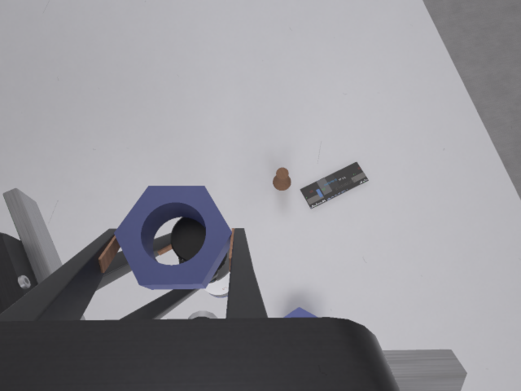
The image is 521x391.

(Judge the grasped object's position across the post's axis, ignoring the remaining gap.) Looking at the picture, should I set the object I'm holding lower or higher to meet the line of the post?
higher
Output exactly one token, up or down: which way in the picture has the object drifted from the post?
down
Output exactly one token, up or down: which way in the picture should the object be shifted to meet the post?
up
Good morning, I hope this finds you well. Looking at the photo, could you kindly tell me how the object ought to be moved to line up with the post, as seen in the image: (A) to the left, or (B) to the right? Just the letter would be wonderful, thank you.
B
